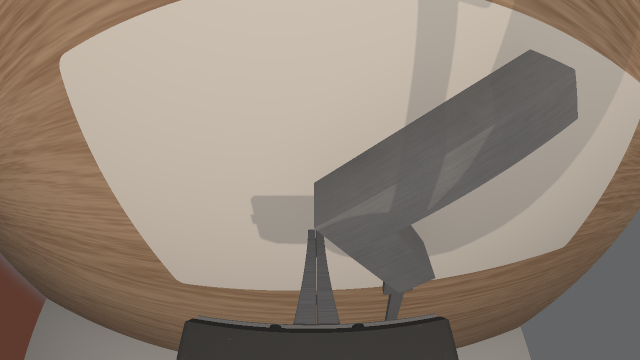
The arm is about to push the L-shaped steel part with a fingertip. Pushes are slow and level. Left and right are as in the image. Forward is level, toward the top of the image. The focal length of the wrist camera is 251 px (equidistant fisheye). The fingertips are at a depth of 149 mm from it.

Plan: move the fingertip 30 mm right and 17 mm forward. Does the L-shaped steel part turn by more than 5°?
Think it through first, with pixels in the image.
The push goes from (315, 232) to (368, 211).
In the image, it goes mostly right.
The center of mass is at (430, 188).
The push's line passes through the center of mass.
Pushing right, through the center of mass, slides it with almost no turn.
Answer: No

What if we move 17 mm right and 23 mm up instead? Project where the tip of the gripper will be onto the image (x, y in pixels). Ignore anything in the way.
(347, 263)

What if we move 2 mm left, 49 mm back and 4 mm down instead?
(313, 268)

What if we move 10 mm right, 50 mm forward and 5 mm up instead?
(336, 171)

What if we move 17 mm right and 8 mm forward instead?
(344, 223)
